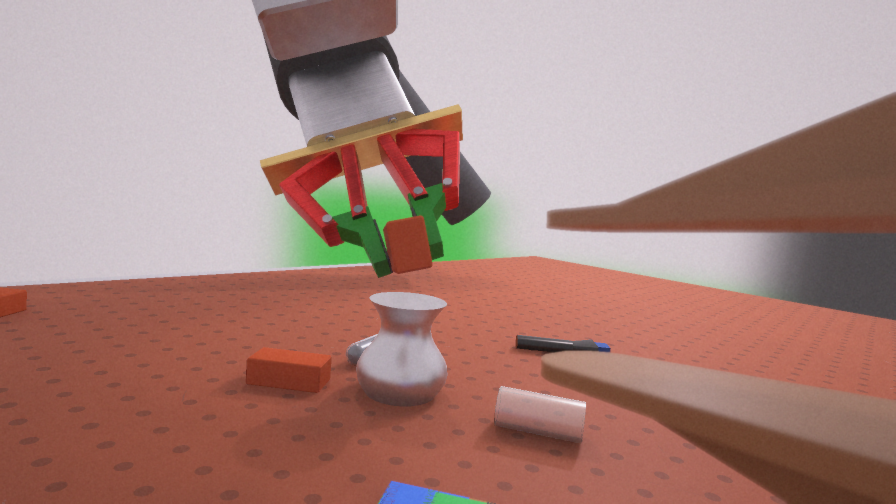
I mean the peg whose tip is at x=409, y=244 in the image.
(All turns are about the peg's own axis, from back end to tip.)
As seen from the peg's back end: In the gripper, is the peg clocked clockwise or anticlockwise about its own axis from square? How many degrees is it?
7 degrees anticlockwise
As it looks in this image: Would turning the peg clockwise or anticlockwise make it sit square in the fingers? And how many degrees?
7 degrees anticlockwise
